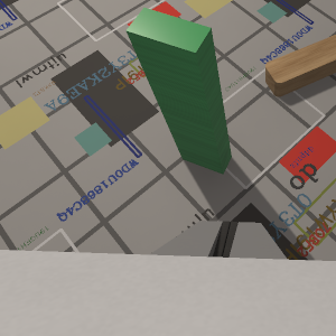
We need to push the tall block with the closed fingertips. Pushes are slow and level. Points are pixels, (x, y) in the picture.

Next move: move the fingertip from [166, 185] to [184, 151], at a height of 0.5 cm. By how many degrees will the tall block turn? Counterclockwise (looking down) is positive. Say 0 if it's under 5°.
-26
